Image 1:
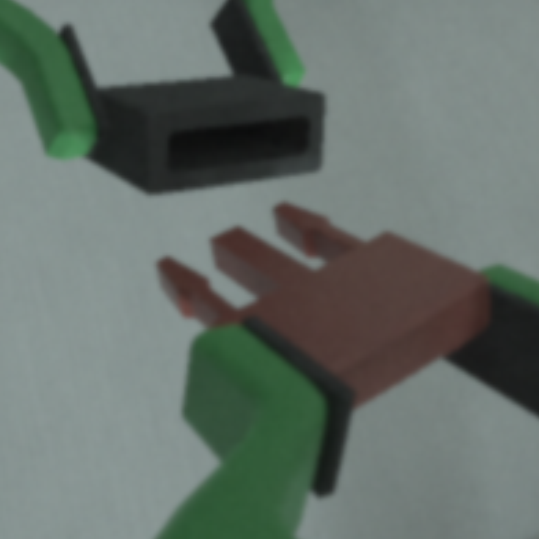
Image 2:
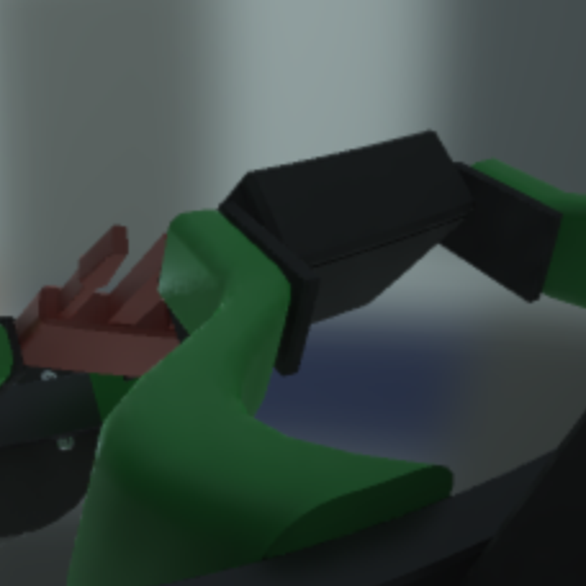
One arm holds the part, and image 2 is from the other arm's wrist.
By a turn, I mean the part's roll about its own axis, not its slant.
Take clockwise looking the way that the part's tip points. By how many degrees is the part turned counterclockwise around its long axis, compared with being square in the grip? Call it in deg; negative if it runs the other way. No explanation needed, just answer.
+16.8
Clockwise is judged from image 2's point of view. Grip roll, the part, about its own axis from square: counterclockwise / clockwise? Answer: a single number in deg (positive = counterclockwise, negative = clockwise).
-16.8
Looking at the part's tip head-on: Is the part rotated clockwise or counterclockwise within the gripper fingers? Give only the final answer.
clockwise
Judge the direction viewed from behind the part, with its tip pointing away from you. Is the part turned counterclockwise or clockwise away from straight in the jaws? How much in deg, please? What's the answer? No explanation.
counterclockwise, 16.8°
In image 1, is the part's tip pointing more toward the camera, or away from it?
away
